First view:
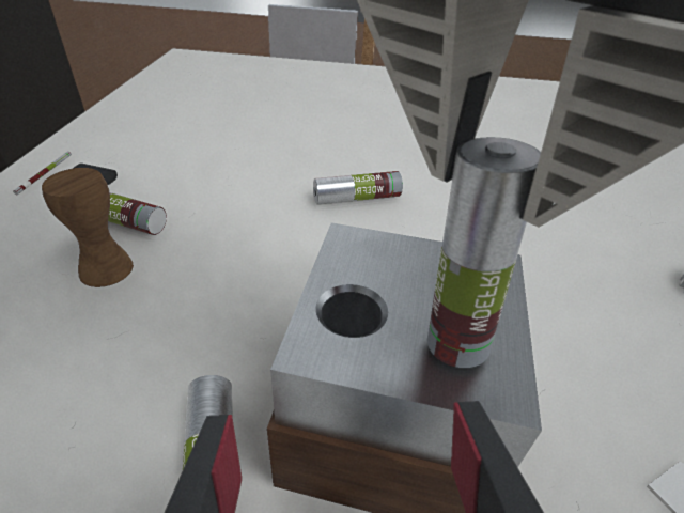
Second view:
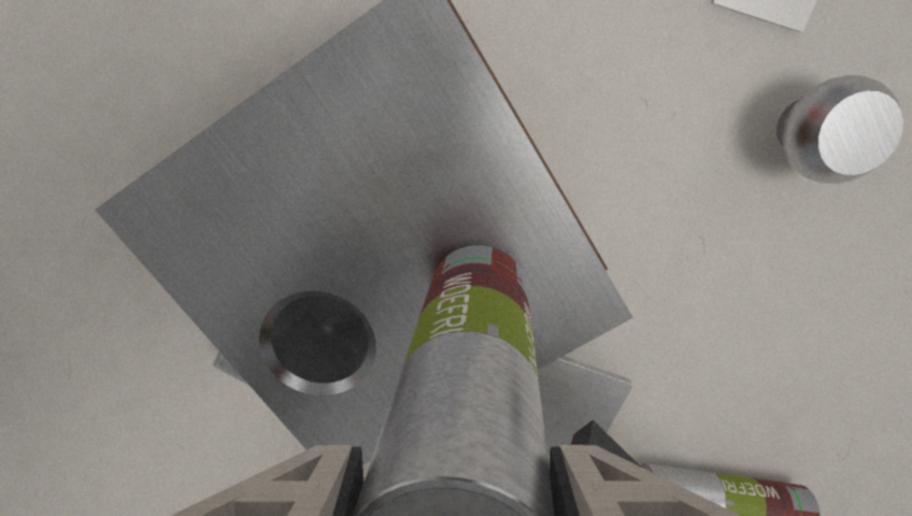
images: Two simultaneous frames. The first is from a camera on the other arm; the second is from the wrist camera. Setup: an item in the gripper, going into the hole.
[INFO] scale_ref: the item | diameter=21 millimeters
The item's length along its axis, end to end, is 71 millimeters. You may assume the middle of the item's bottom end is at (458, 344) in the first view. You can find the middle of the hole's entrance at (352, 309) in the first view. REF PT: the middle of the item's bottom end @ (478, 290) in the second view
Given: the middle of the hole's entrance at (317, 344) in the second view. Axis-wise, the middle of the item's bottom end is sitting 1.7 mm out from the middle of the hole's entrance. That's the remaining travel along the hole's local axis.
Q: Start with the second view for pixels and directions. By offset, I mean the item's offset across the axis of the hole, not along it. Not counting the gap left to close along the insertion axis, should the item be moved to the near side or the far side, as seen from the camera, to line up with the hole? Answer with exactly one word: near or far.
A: far
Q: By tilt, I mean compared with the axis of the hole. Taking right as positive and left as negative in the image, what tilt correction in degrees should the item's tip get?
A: -4°
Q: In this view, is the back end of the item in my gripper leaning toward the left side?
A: Yes
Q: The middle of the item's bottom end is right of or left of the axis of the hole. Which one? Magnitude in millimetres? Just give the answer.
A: right, 32.0 mm
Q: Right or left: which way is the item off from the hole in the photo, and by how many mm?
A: Right, 32.0 mm
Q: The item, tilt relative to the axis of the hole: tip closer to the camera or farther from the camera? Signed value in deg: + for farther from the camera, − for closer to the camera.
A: -1
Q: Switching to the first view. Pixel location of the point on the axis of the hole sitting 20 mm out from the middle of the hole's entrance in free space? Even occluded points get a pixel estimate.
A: (355, 269)
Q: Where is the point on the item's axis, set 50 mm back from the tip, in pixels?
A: (485, 220)
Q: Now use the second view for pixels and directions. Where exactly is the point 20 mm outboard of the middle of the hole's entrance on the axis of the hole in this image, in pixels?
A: (292, 393)
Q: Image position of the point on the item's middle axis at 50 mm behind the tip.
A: (463, 436)
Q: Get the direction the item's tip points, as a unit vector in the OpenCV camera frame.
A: [0.08, -0.32, 0.94]
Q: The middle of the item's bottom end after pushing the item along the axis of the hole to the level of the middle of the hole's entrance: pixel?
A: (478, 287)
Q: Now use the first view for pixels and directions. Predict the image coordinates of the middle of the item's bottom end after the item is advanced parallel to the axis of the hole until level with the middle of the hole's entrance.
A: (456, 347)
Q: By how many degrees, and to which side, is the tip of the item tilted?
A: 4° to the right
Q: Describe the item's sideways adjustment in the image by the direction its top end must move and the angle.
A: Right, 4°
